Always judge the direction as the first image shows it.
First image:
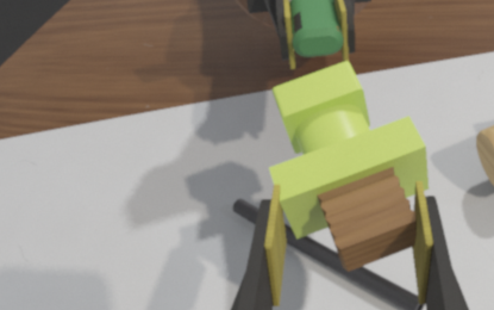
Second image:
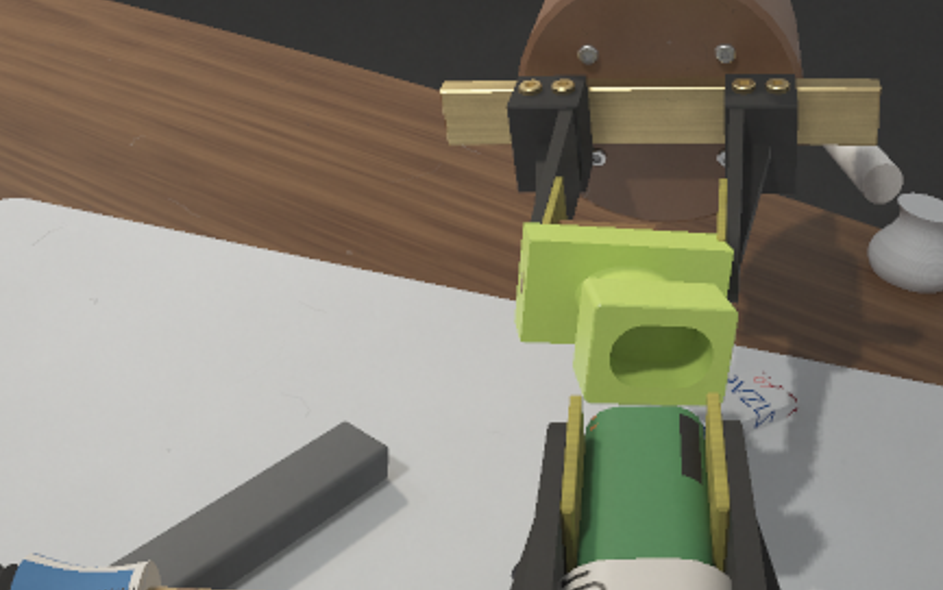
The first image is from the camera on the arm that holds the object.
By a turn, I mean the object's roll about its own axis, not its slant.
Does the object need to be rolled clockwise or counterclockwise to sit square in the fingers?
clockwise

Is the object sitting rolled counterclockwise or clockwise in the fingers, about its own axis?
counterclockwise
